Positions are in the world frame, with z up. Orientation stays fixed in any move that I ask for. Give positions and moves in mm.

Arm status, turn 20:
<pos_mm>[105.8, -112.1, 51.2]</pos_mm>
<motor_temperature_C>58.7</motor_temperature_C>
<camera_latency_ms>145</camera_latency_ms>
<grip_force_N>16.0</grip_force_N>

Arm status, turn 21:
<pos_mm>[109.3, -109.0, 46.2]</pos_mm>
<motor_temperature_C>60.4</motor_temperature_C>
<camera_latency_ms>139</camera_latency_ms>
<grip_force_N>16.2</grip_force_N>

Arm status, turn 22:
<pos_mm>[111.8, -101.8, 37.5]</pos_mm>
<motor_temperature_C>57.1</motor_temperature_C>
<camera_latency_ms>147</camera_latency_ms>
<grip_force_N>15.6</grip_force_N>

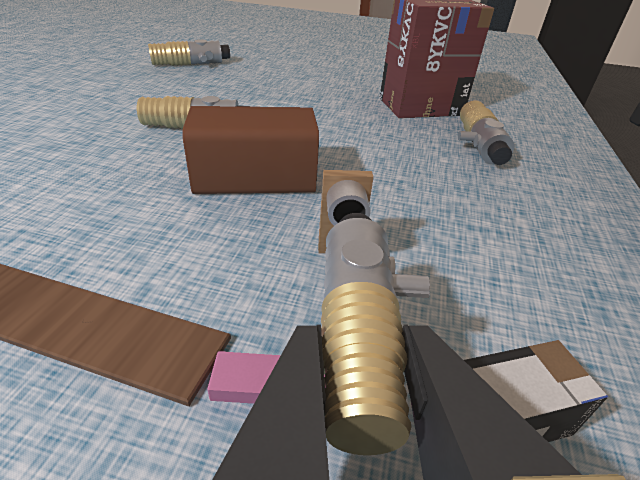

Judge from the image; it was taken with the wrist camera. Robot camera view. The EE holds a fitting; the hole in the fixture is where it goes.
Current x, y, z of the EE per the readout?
[111.8, -101.8, 37.5]
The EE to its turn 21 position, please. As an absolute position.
[109.3, -109.0, 46.2]
